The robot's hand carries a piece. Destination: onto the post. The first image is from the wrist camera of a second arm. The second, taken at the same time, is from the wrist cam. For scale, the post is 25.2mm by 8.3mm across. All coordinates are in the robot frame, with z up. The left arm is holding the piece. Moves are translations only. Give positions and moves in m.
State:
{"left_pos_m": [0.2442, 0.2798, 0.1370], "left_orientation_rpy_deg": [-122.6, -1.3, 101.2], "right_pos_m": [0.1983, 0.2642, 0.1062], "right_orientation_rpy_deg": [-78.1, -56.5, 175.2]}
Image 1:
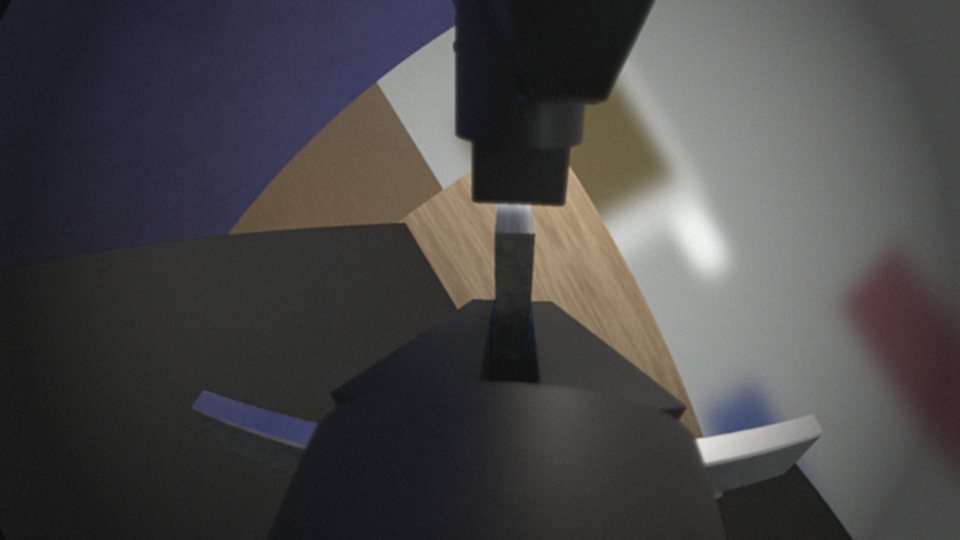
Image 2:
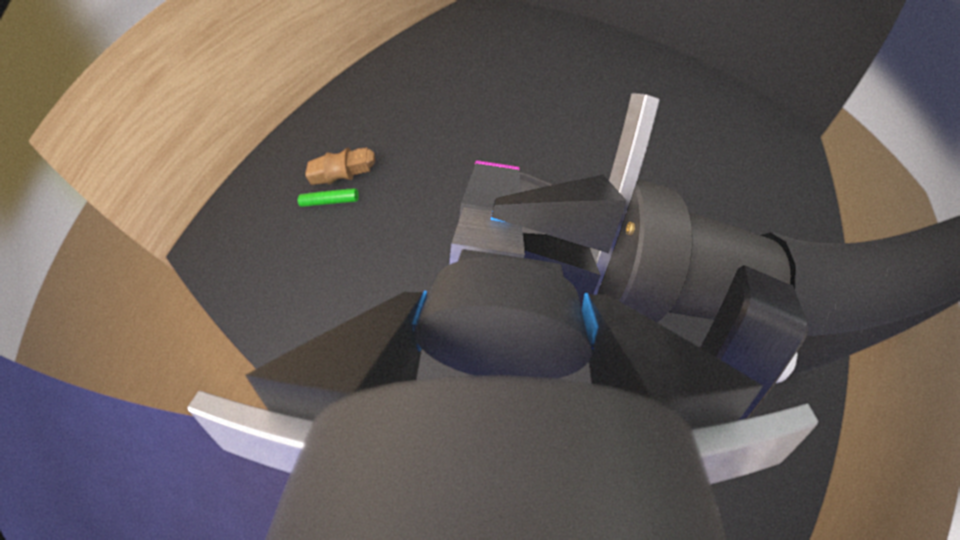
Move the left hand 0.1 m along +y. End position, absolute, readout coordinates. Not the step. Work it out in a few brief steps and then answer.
Now at [0.2442, 0.2798, 0.1370]
Move by [0.0000, 0.1000, 0.0000]
x: 0.2442 + 0.0000 = 0.2442
y: 0.2798 + 0.1000 = 0.3798
z: 0.1370 + 0.0000 = 0.1370
Answer: [0.2442, 0.3798, 0.1370]

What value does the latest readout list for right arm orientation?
[-78.1, -56.5, 175.2]
